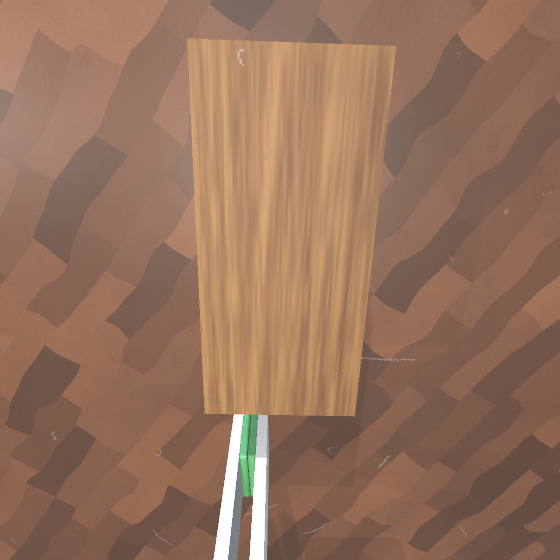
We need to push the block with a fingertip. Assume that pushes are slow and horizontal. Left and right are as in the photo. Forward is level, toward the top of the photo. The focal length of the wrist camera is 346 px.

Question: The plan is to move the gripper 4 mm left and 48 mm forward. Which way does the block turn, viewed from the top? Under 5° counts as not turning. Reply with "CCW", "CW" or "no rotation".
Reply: CW

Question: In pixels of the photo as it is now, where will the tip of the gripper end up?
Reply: (235, 304)

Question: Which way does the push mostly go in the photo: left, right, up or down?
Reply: up

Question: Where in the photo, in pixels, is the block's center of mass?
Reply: (282, 234)

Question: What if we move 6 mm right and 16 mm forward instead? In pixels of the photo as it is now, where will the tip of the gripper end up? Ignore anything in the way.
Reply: (268, 391)

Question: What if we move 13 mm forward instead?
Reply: (251, 398)
